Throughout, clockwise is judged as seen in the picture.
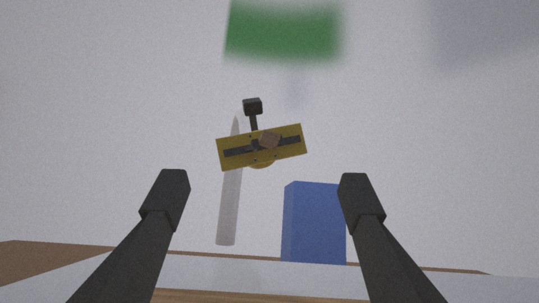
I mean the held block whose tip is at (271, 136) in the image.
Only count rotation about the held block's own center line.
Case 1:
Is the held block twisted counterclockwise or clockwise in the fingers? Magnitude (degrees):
Clockwise, 31°
